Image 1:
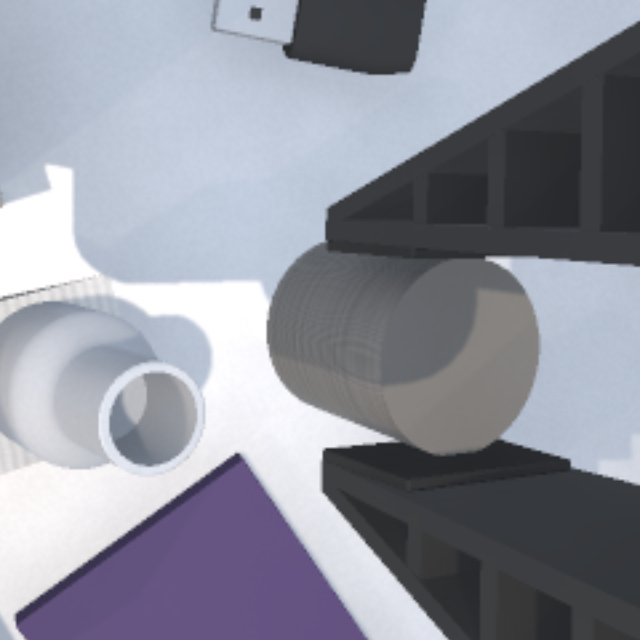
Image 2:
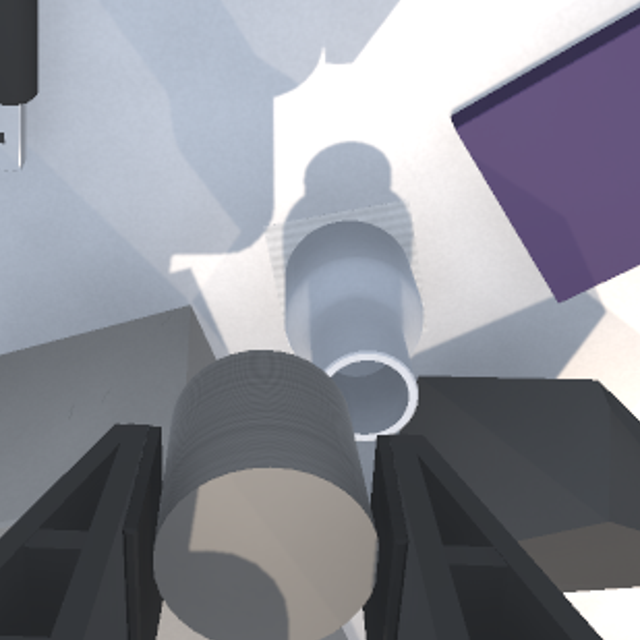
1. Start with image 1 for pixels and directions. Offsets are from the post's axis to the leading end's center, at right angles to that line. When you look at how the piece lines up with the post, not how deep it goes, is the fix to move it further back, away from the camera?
No

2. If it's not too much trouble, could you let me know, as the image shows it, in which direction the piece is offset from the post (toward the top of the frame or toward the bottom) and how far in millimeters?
Toward the top of the frame, 16 mm

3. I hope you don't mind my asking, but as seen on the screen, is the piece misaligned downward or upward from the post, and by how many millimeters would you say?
Upward, 16 mm

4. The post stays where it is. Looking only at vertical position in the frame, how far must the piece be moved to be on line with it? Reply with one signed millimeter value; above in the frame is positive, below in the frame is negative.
-16 mm

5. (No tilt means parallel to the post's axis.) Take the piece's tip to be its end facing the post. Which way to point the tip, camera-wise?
Away from the camera.

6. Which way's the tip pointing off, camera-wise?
Toward the camera.

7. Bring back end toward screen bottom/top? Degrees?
Toward screen top, 2°
